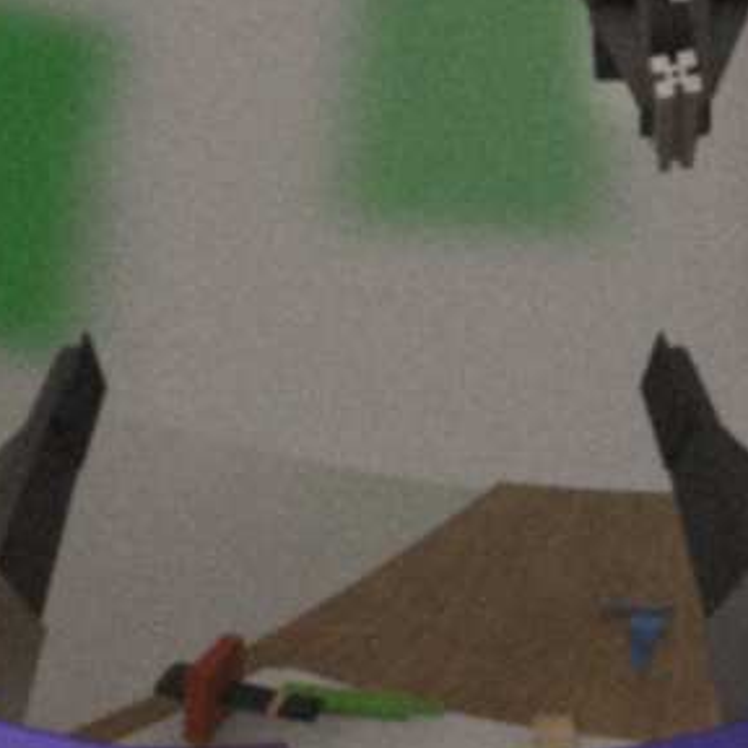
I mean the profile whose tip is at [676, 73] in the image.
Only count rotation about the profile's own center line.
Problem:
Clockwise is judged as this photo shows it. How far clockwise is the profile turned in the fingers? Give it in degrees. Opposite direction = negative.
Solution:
-8.8
